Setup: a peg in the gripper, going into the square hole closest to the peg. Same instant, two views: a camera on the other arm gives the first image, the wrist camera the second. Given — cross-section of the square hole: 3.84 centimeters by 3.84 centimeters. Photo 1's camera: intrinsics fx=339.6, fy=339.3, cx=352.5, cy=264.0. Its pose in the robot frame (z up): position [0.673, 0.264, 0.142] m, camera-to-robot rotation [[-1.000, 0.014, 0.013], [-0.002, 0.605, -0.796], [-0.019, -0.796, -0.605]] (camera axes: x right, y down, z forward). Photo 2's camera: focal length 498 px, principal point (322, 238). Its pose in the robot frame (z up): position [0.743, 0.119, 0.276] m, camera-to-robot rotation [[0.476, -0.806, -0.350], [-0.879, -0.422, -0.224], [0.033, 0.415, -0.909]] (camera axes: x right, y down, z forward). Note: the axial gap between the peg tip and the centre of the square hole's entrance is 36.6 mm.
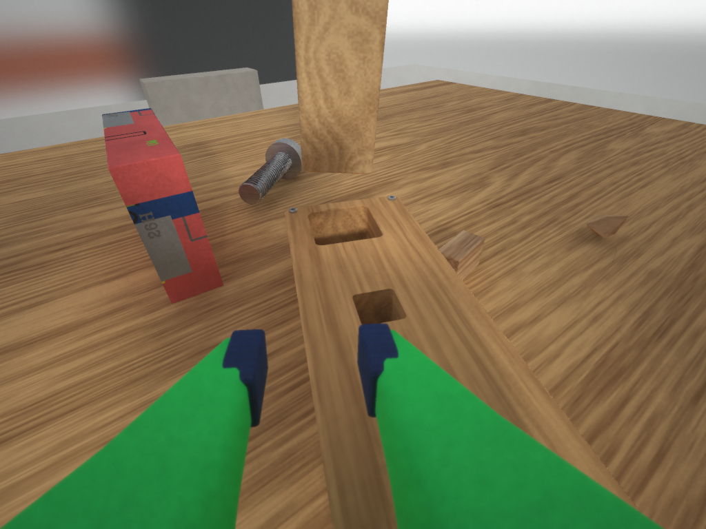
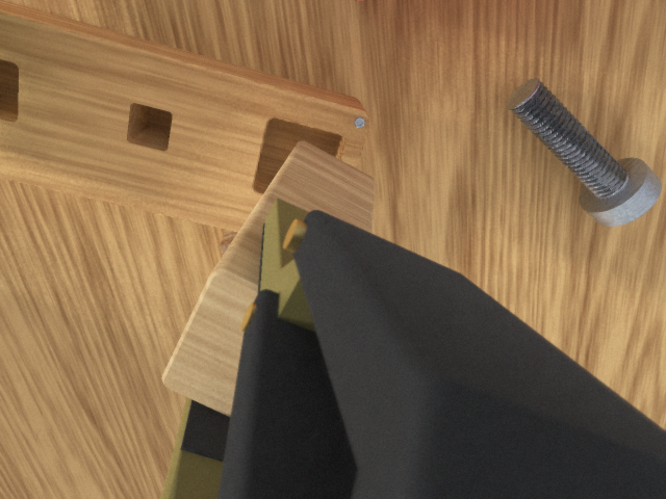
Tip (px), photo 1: (337, 157)
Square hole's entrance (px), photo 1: (343, 223)
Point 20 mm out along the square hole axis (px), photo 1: (342, 192)
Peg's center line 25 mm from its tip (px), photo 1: (338, 109)
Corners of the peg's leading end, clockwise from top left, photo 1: (308, 141), (367, 144), (370, 174), (303, 171)
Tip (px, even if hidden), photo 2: (319, 194)
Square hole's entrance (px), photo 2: (298, 165)
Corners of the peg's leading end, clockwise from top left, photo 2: (300, 140), (374, 179), (336, 244), (266, 209)
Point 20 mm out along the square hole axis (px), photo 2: (298, 177)
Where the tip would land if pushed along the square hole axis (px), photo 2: (317, 169)
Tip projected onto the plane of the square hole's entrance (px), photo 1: (340, 215)

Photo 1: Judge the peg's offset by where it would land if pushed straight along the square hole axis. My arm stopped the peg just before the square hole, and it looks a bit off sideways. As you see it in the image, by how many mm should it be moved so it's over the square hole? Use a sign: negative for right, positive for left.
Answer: -1.6 mm

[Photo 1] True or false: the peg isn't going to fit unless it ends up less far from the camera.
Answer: True

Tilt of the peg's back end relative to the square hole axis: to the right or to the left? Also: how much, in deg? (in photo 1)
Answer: 3° right

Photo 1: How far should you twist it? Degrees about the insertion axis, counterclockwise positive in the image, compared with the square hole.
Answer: +12

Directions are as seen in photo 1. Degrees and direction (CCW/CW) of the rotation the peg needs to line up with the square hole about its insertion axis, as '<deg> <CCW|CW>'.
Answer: 12 CCW

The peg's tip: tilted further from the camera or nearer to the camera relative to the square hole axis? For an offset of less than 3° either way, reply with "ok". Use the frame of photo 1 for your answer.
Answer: Further

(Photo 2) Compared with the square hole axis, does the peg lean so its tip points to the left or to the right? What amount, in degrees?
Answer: 8° right

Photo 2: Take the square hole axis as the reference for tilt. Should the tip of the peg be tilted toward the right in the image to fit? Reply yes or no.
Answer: no
